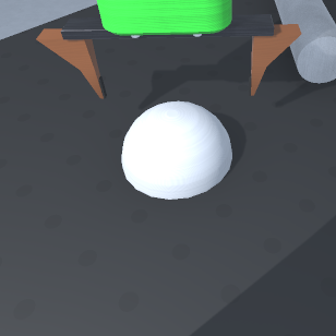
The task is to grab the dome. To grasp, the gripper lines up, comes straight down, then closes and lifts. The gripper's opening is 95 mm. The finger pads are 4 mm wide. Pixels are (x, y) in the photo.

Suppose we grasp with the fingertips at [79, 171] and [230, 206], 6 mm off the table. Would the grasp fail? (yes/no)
yes
